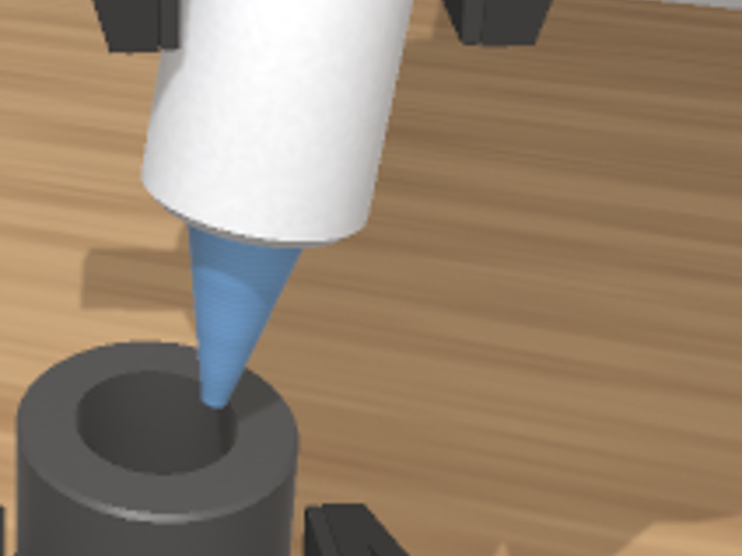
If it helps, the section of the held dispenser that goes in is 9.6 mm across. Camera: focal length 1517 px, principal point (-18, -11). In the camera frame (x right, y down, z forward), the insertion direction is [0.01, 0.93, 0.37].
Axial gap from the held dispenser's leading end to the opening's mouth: 2.9 mm
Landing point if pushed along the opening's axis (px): (212, 432)
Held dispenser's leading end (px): (214, 400)
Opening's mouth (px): (156, 420)
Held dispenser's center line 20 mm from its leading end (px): (260, 155)
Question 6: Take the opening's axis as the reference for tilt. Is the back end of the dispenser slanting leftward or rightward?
It slants rightward.
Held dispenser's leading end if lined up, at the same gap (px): (157, 388)
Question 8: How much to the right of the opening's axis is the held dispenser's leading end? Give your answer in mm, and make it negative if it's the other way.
4.3
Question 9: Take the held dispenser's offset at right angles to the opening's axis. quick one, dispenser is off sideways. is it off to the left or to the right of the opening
to the right
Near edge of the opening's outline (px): (152, 474)
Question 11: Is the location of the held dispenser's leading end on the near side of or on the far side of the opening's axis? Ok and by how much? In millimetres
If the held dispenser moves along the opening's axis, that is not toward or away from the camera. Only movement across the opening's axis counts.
Near side, 0.9 mm
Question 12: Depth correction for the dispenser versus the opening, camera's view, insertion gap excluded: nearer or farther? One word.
farther
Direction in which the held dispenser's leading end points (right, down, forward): [-0.13, 0.96, 0.26]
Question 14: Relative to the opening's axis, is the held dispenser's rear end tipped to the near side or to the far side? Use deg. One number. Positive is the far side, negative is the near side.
8
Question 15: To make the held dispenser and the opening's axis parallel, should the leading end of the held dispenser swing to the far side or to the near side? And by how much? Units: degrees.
Far side, 8°
